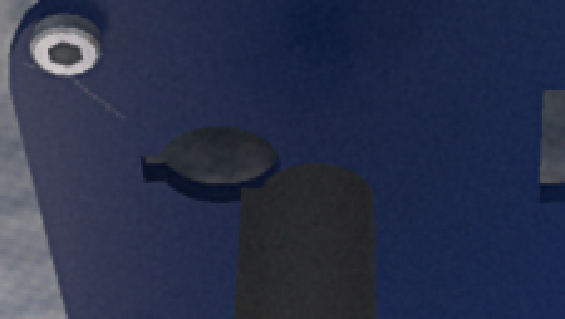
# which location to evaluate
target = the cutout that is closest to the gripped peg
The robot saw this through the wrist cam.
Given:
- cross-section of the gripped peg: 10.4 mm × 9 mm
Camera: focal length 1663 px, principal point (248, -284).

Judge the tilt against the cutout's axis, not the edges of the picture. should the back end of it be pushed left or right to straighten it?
right

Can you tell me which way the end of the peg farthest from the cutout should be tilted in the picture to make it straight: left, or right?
Right

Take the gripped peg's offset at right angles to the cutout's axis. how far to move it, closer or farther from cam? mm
farther, 5.0 mm

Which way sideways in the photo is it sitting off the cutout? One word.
right

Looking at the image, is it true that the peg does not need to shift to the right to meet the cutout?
Yes

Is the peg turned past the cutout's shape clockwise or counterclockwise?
clockwise

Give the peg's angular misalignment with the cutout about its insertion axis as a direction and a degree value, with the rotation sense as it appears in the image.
clockwise 5 deg
